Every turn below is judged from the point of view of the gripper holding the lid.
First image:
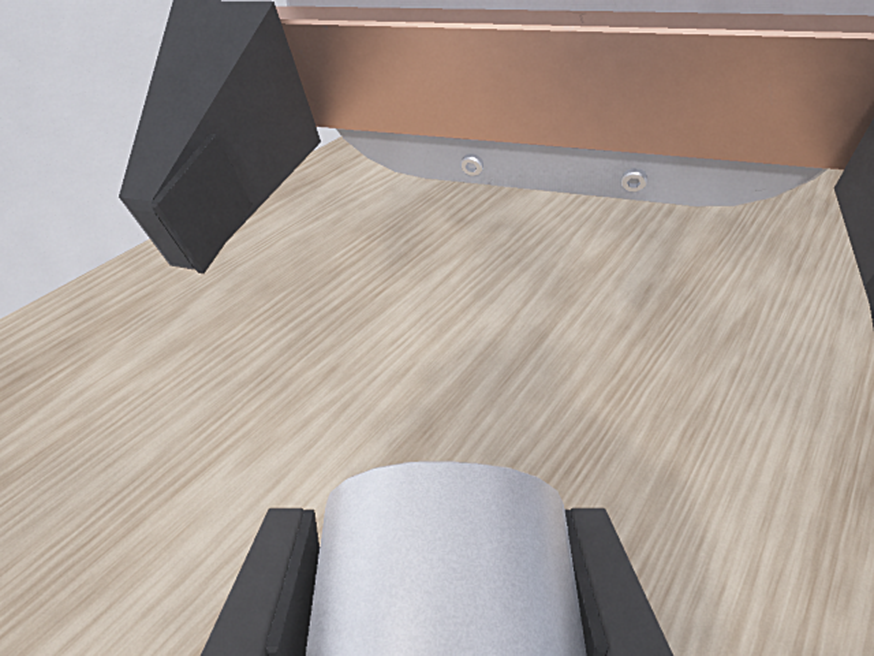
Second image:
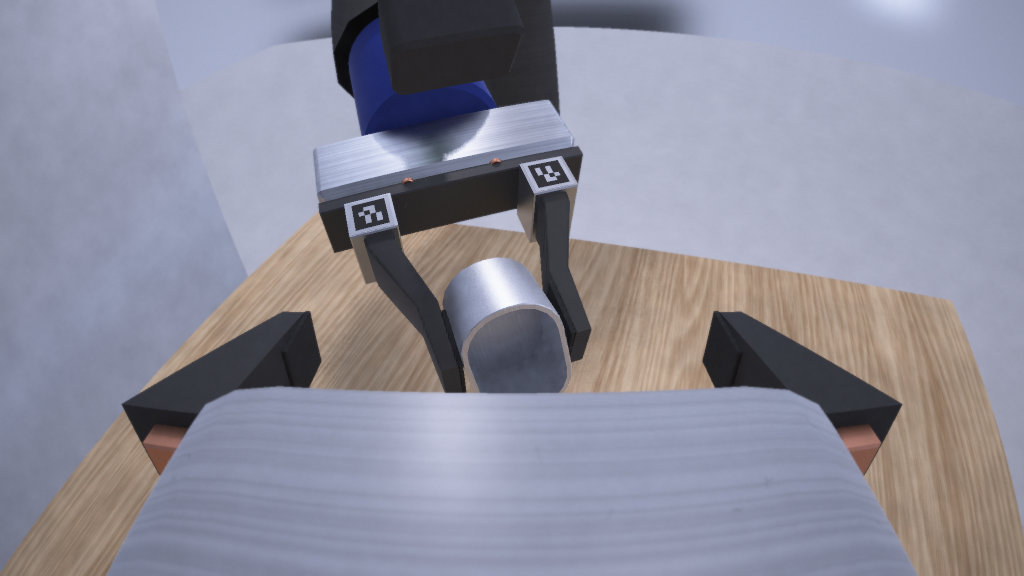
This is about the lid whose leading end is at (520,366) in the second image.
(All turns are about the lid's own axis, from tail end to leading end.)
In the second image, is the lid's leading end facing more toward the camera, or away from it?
toward
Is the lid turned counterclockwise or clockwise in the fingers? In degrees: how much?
7° clockwise
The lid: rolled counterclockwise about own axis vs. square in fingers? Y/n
no
